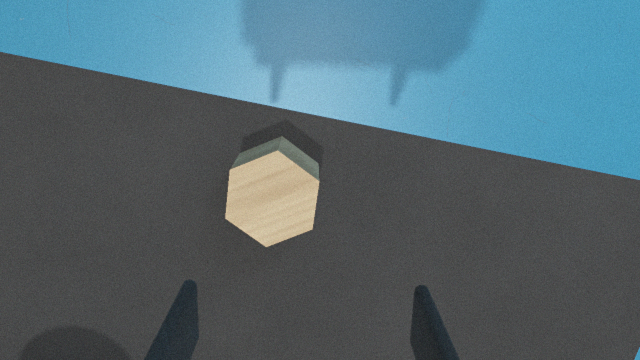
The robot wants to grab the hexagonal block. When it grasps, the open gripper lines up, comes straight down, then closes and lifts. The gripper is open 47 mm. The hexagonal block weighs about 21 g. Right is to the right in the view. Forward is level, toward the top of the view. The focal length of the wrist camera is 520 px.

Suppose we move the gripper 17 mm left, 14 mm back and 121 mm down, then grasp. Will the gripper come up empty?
No

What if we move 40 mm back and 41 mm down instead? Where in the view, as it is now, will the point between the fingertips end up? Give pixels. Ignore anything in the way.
(308, 358)

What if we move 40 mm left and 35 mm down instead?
(165, 248)

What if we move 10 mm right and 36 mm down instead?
(341, 245)

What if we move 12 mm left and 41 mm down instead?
(267, 242)

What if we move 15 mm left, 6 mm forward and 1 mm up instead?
(233, 289)
